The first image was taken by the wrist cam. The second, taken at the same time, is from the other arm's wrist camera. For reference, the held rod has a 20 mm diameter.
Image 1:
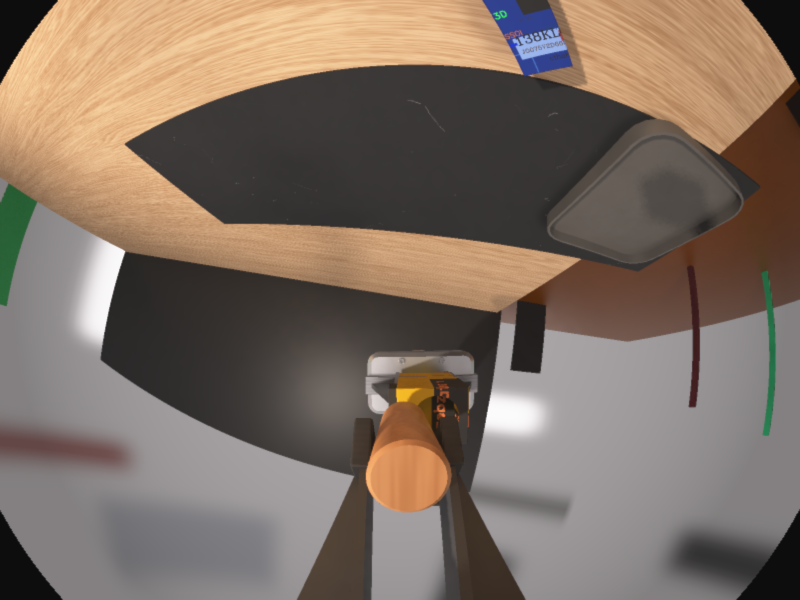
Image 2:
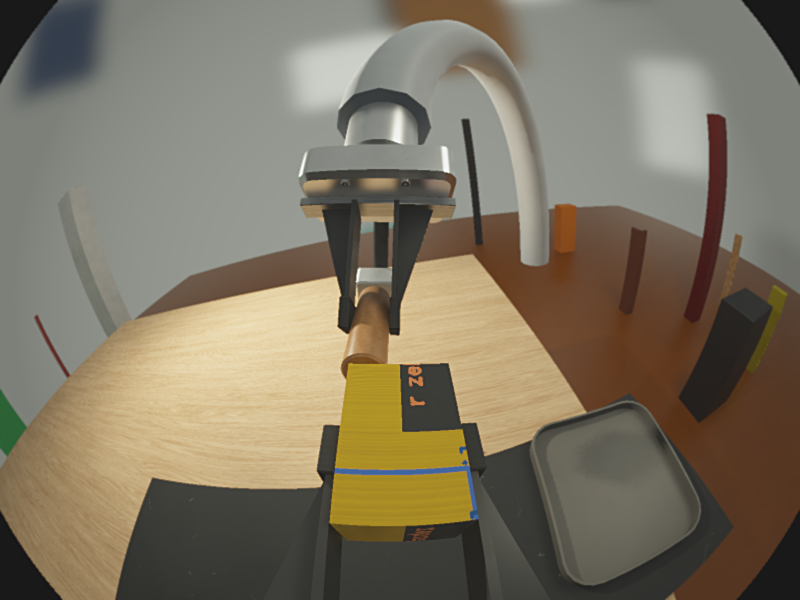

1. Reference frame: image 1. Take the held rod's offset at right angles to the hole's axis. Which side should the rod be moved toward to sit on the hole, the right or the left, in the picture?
right
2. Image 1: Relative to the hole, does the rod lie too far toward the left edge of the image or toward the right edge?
It lies too far toward the left edge.
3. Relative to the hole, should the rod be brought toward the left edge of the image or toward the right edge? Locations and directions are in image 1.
It should be brought toward the right edge.
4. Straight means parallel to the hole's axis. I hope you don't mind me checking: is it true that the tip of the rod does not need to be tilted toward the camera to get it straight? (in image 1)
No
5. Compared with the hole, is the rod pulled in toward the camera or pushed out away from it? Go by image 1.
Pulled in
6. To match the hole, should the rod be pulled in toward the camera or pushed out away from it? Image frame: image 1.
Pushed out
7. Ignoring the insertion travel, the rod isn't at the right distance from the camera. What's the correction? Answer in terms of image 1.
Move it farther from the camera.
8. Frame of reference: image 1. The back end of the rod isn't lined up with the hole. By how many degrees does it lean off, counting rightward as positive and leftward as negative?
+2°
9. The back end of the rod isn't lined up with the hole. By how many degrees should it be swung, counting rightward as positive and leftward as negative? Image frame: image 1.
-2°
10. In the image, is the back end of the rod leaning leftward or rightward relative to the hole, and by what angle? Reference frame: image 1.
Rightward, 2°
